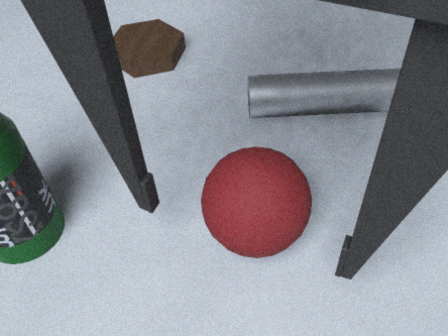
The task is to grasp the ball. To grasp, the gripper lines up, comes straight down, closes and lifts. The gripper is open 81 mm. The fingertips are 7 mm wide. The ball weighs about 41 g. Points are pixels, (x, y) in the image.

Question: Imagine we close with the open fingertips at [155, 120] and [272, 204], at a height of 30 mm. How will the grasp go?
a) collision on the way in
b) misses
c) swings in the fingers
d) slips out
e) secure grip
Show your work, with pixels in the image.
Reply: Way in: a finger hits the ball at [275, 178].
Answer: a
